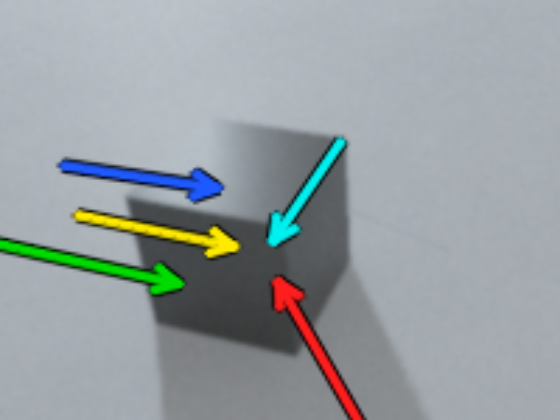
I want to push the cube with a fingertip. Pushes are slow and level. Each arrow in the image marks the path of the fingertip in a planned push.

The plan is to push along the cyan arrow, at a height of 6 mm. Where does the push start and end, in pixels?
From [340, 142] to [273, 240]

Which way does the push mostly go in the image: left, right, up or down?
down

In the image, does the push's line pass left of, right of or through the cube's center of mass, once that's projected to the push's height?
Through it

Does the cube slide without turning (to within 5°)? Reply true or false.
true
